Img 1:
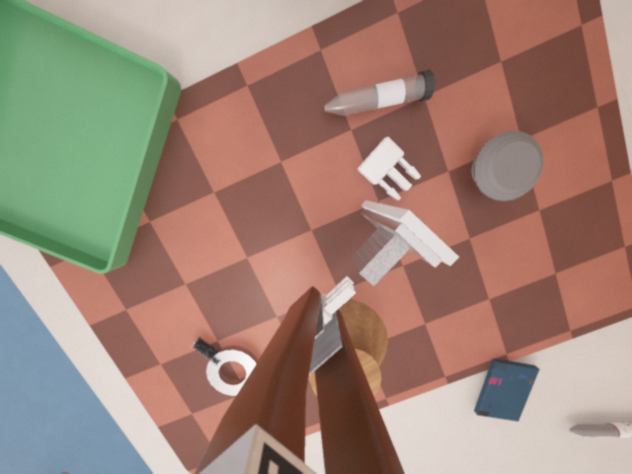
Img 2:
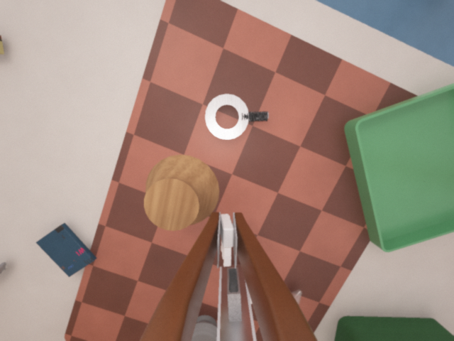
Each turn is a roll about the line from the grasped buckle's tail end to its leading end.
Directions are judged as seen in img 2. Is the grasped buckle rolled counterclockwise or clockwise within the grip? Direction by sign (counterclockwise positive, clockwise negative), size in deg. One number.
8
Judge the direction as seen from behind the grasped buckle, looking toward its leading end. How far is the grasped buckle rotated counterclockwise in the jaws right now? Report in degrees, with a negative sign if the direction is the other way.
8
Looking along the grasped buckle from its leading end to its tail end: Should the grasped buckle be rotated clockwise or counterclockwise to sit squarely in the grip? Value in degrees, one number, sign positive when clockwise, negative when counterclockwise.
-8
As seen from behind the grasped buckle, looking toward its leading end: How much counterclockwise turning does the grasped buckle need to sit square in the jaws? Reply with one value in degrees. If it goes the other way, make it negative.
-8
